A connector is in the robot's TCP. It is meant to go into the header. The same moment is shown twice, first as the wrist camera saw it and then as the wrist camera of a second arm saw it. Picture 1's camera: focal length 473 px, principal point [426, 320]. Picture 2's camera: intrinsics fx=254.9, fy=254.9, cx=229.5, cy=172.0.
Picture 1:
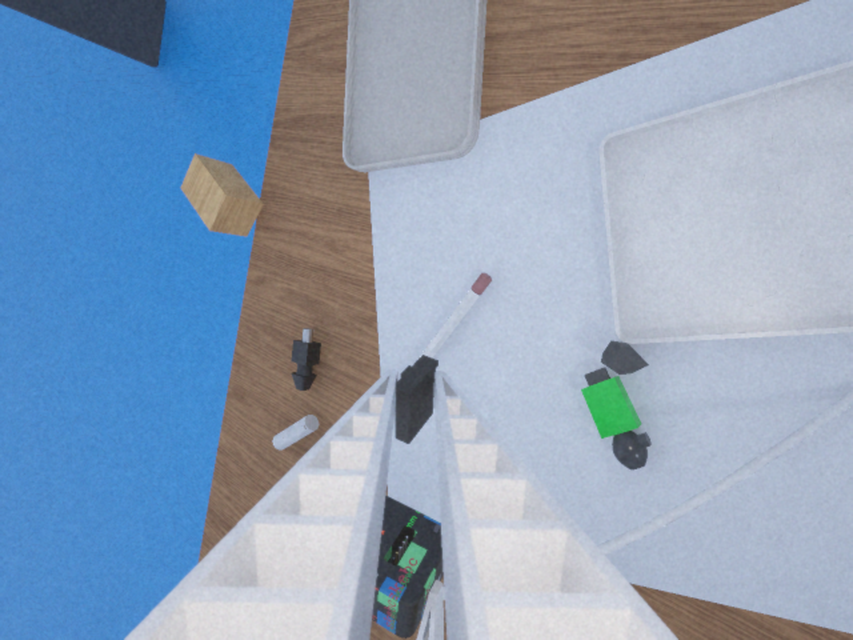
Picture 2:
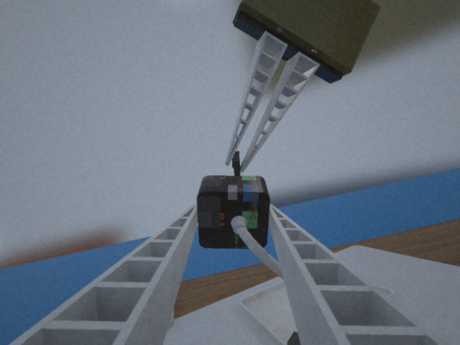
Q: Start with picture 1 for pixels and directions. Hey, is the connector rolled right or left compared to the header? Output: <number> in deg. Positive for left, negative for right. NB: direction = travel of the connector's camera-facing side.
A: 2
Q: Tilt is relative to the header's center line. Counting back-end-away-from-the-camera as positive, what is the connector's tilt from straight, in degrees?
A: -3 degrees
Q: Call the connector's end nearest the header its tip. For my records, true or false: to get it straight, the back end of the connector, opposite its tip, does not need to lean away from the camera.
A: False
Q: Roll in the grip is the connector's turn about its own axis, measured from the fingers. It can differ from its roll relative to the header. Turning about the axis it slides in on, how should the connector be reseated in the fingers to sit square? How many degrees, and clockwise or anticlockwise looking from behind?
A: 29 degrees anticlockwise
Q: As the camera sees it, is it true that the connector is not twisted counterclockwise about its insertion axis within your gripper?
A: Yes
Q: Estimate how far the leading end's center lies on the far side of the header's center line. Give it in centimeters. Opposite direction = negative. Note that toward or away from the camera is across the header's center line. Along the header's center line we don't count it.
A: 0.18
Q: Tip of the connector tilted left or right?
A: Right
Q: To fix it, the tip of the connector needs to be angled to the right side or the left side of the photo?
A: It needs to be angled to the left side.
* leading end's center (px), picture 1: [414, 425]
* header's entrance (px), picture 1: [400, 545]
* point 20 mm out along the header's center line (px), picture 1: [404, 510]
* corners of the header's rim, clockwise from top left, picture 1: [404, 524], [417, 531], [396, 566], [382, 559]
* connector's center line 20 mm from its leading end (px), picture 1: [416, 377]
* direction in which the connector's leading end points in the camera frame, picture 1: [-0.03, 0.83, 0.56]
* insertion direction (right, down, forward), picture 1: [-0.09, 0.85, 0.52]
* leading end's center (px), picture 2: [237, 170]
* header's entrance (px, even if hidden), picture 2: [238, 202]
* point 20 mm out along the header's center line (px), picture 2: [238, 188]
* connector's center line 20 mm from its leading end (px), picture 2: [236, 160]
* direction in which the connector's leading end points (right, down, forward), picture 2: [0.01, 0.44, -0.90]
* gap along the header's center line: 5.91 cm
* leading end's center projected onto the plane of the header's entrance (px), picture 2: [238, 205]
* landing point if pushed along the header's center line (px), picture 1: [402, 540]
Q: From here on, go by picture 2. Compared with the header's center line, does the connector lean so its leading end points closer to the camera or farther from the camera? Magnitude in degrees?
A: farther, 4°
